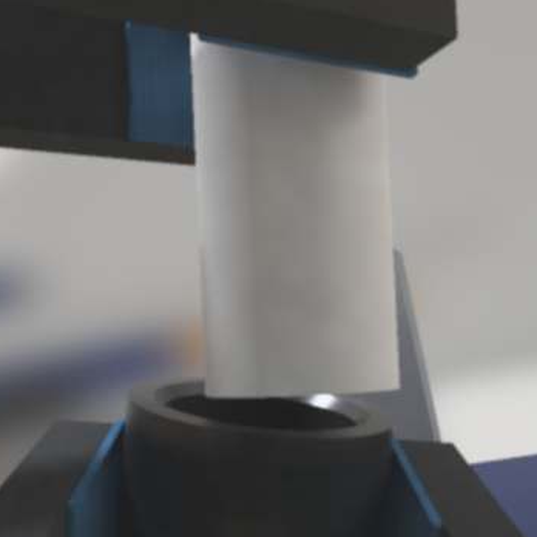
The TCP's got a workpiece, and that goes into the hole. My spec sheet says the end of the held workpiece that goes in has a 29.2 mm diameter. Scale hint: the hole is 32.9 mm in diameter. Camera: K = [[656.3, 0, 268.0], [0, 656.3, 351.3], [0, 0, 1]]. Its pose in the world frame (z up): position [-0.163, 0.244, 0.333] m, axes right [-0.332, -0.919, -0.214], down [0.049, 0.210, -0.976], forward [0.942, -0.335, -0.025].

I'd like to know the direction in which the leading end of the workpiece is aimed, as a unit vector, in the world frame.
[0.01, 0.18, -0.98]
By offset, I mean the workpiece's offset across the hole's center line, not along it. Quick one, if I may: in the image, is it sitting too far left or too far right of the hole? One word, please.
right
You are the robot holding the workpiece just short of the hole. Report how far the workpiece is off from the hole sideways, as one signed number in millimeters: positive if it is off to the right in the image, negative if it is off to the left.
+6 mm
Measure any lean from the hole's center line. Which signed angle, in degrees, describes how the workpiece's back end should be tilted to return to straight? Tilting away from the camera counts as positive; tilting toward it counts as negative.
-8°
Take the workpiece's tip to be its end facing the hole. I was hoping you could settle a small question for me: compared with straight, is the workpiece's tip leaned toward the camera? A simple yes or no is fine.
Yes
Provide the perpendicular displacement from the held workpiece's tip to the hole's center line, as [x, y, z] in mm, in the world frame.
[12.7, 0.9, 2.9]
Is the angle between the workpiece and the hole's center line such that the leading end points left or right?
right
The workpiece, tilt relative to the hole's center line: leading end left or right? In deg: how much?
9° right
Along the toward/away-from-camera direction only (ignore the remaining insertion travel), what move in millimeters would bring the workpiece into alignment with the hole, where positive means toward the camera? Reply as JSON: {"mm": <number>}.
{"mm": -11}
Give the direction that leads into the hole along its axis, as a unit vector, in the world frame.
[0.20, 0.26, -0.94]
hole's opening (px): (262, 402)
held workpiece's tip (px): (301, 391)
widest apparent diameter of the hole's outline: 194 px
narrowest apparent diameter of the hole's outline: 39 px
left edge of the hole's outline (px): (167, 391)
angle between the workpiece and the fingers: 90°
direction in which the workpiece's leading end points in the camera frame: [0.04, 1.00, -0.03]
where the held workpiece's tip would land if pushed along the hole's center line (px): (298, 421)
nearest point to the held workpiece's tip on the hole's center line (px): (265, 375)
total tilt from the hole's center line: 12°
